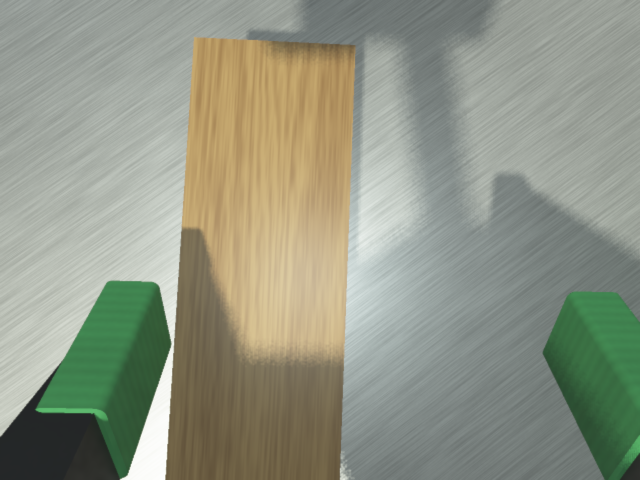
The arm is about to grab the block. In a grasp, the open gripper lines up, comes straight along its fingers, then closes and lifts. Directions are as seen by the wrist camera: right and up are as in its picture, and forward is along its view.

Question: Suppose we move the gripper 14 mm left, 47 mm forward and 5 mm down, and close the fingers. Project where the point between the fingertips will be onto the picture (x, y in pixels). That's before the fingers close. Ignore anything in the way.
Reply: (299, 308)

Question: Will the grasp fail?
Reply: No
